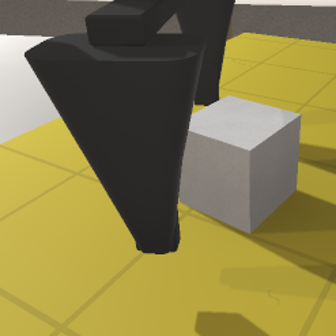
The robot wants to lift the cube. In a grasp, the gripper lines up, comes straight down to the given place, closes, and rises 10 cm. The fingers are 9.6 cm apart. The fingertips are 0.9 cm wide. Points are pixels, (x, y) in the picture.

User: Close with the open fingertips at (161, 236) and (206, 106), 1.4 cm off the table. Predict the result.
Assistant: It slips out as the fingers close.
